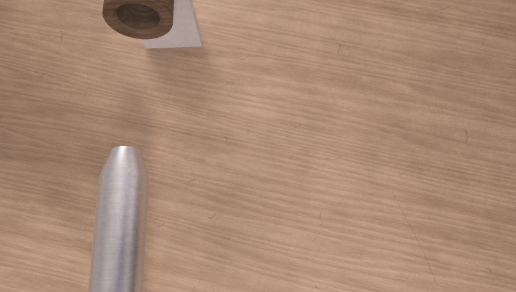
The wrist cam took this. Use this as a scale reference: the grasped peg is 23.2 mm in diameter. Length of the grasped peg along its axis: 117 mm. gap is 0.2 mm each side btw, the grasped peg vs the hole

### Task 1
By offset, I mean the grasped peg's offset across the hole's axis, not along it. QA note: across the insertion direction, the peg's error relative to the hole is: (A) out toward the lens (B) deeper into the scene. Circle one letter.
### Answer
A
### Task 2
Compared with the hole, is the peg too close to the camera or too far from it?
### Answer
Too close
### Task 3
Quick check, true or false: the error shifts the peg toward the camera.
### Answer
True
